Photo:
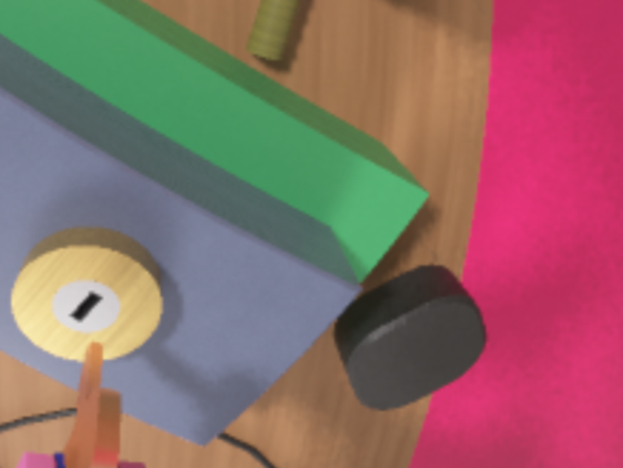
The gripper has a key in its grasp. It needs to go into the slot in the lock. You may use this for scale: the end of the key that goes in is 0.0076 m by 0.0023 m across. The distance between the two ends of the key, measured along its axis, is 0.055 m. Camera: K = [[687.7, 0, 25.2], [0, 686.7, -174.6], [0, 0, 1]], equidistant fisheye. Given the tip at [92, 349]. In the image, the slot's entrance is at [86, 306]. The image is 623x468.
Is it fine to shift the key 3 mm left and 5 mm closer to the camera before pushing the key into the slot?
Not yet. Tilt the key's tail end 6° farther from the camera, pivoting on its tip. Roll it 17° clockwise, as seen from its tail end. Then make that move, and guide it straight in.
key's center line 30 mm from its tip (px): [82, 440]
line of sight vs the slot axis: 35°
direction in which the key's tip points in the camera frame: [0.13, 0.19, 0.97]
